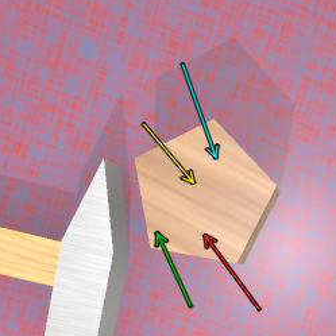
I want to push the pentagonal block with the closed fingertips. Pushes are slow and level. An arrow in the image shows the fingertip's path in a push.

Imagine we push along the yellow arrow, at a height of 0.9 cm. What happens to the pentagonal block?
It slides along with almost no turn.
